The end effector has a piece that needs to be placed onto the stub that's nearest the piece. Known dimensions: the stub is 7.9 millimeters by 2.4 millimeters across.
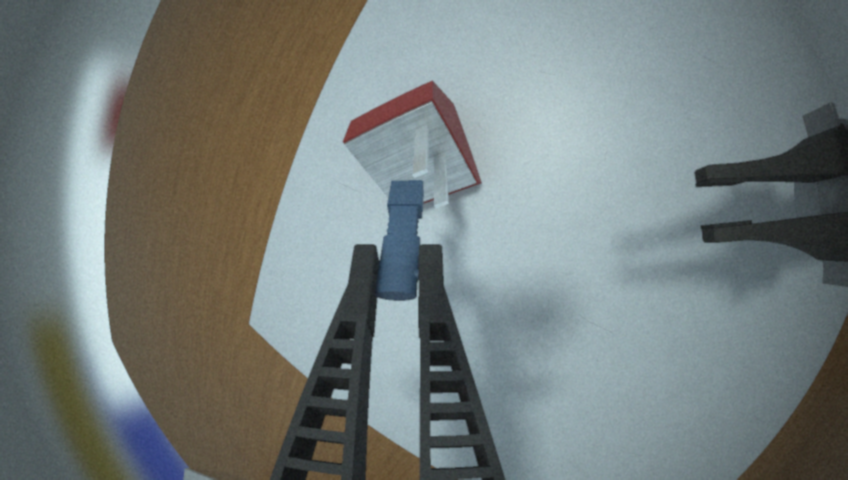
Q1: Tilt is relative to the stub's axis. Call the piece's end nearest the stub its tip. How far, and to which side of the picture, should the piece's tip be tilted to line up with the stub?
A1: 2° to the left
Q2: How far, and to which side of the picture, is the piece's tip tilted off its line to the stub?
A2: 2° to the right
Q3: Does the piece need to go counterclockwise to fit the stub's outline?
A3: Yes
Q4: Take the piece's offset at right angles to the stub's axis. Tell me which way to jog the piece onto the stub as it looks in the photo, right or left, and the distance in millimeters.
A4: Right, 5 millimeters
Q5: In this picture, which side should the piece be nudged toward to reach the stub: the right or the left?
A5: It should be nudged toward the right.
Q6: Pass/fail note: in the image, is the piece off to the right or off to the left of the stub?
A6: Off to the left
